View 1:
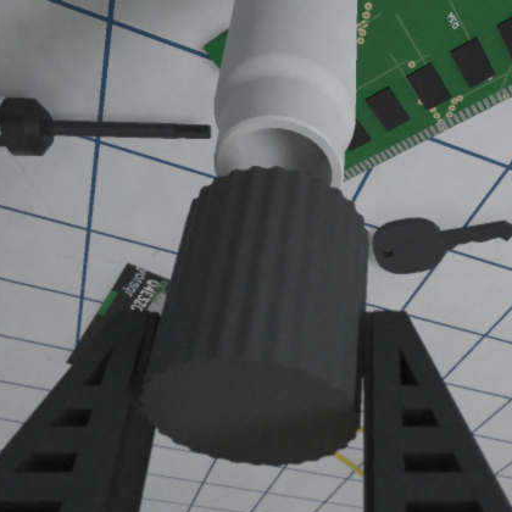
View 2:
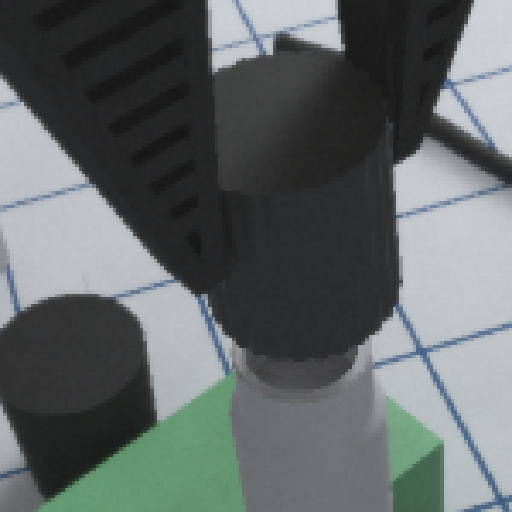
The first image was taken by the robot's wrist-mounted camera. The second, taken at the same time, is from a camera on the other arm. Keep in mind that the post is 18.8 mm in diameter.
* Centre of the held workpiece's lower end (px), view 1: x=279, y=238
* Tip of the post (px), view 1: x=279, y=173
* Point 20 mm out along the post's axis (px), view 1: x=267, y=277
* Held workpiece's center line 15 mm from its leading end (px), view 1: x=265, y=325
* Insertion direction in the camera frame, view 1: [0.00, -0.83, 0.56]
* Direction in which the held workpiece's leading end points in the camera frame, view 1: [0.04, -0.83, 0.56]
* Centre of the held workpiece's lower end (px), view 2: x=303, y=285
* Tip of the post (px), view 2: x=300, y=346
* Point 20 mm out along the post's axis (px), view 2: x=288, y=239
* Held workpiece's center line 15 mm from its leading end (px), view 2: x=291, y=202
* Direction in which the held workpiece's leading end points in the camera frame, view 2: [0.15, 0.71, 0.69]
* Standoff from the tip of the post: 12.0 mm
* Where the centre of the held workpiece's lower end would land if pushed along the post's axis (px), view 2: x=310, y=347
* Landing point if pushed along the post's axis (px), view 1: x=285, y=179
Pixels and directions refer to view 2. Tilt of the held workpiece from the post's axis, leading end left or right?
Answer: Right
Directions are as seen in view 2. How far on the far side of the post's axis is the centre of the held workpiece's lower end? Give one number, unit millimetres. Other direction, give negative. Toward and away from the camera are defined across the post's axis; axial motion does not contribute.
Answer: -0.5
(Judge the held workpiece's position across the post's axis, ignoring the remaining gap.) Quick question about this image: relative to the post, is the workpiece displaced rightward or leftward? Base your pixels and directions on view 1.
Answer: It's displaced rightward.
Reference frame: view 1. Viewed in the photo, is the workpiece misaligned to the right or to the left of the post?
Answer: Right
